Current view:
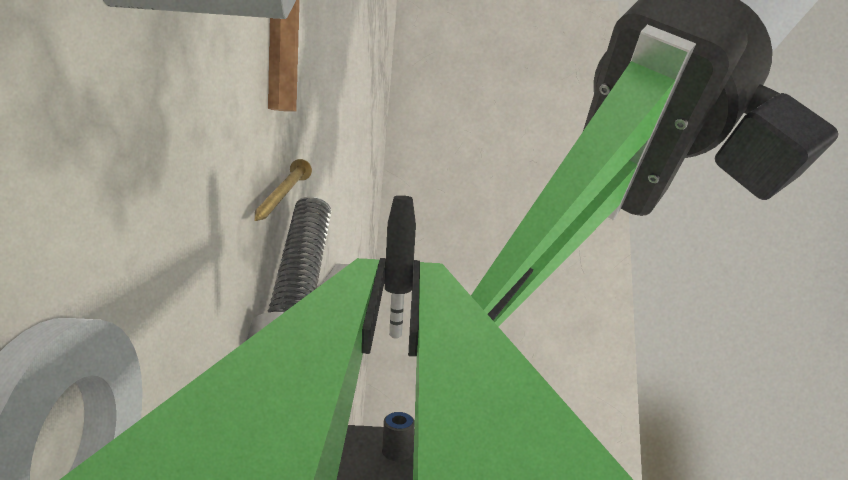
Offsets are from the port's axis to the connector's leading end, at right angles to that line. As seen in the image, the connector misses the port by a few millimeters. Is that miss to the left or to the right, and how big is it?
To the left, 2.4 mm

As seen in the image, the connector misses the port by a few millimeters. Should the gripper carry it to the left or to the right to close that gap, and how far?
To the right, 2.4 mm

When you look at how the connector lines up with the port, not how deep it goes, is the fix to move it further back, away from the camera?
No

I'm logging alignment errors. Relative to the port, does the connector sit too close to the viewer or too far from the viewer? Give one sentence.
It sits too far from the viewer.
